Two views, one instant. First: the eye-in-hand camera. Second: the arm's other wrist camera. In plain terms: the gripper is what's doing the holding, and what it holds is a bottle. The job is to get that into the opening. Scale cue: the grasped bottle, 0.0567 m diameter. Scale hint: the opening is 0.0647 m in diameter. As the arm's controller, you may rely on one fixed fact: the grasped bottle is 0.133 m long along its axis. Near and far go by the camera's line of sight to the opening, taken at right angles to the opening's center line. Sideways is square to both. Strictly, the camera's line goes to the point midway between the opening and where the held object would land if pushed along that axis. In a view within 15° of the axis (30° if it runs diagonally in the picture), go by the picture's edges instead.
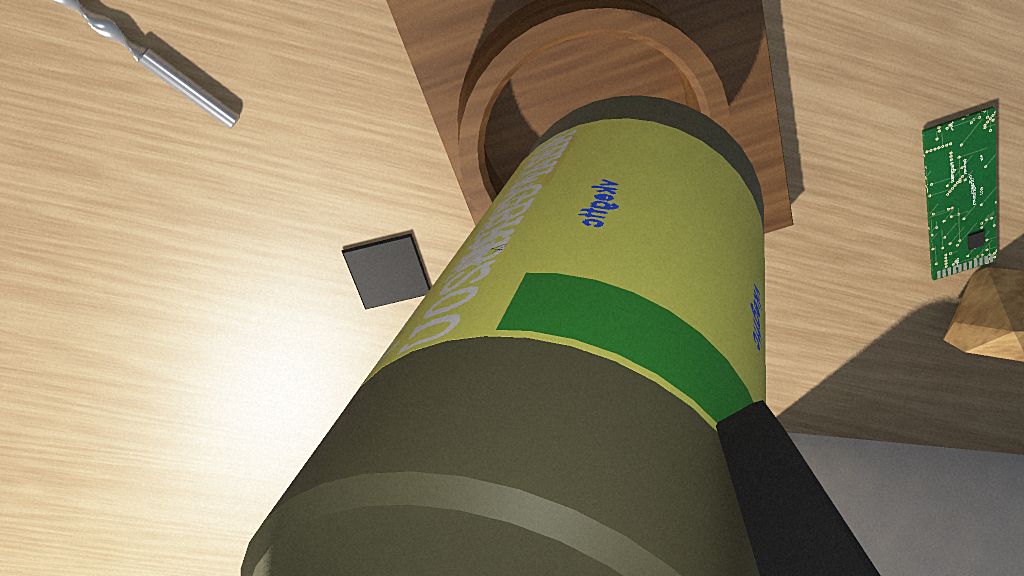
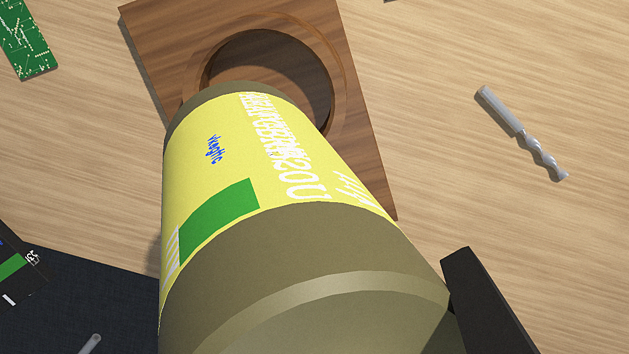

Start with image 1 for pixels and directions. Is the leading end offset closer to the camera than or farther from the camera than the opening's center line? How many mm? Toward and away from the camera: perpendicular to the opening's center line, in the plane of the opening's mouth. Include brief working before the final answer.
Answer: Image 1: leading end at [635, 214], opening at [594, 149]
Image 2: leading end at [240, 151], opening at [263, 102]
Let g be the gap along the axis, d the offset away from image 1's camera, and s the offset to the right in image 1
s ≈ 2.9 mm
In image 1 it looks 17.4 mm out along the axis: 0.41 g + 0.91 d - 0.01 s = 17.4
In image 2 it looks 20.8 mm out along the axis: 0.3 g - 0.5 d + 0.81 s = 20.8
Solving: g = 53.4 mm, d = -4.9 mm
Answer: 4.9 mm closer
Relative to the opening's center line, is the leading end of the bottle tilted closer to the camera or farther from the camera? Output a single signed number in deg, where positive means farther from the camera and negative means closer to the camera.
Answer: +10
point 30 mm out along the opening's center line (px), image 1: [613, 193]
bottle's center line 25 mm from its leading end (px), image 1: [619, 263]
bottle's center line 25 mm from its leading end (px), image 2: [249, 178]
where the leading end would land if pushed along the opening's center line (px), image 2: [262, 113]
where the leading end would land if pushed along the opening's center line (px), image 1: [598, 131]
